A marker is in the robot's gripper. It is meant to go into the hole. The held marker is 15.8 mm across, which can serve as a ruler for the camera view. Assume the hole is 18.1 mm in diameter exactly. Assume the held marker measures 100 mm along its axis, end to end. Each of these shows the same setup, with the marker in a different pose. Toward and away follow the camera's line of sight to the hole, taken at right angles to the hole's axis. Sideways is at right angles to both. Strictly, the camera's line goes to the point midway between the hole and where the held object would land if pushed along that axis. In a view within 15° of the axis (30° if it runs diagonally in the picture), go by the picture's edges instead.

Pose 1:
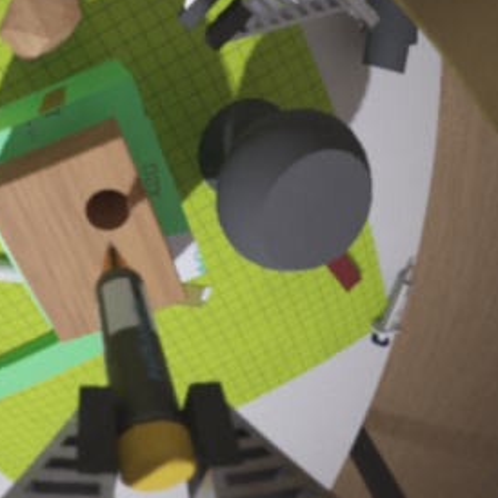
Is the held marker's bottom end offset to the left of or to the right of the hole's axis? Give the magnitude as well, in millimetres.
1 mm left
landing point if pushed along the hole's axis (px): (107, 230)

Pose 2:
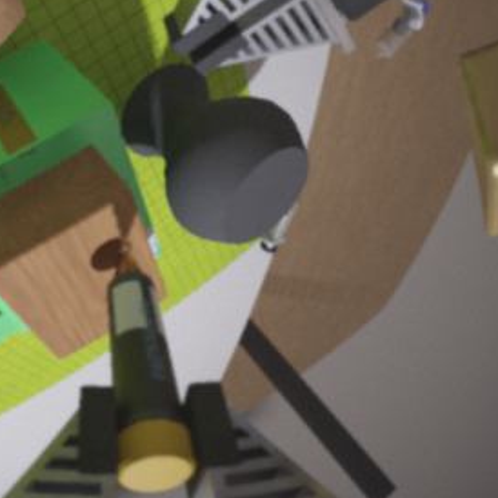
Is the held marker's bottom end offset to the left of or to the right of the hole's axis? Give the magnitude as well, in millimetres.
6 mm right
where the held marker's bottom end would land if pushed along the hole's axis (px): (122, 244)

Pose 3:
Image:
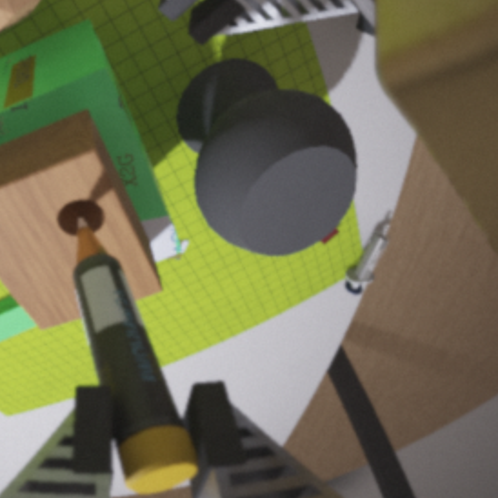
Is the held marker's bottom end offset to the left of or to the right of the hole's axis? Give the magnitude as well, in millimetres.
0 mm
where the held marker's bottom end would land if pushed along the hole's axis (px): (80, 213)

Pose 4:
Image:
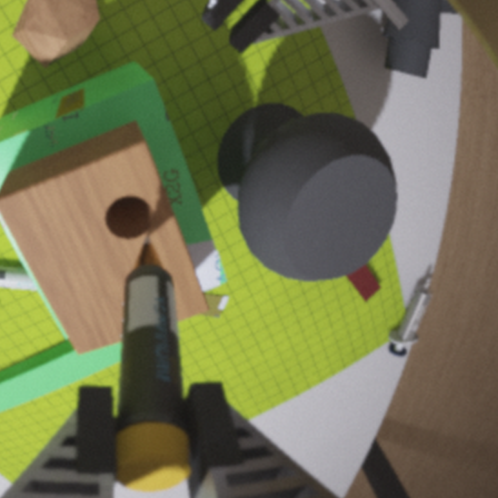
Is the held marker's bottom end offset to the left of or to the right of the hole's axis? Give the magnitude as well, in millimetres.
5 mm right
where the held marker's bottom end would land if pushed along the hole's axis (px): (146, 236)

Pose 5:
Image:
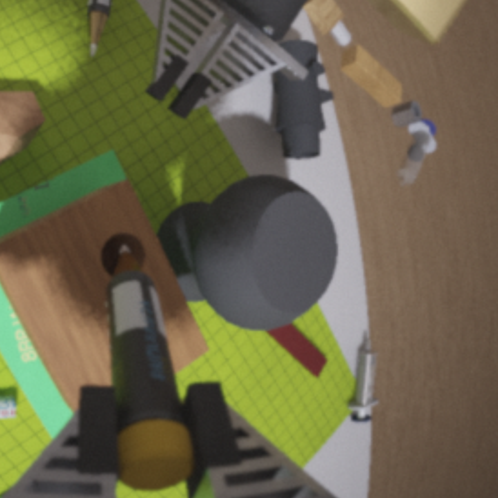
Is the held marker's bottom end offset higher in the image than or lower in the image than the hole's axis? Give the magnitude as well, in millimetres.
4 mm higher
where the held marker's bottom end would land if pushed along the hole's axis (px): (123, 246)
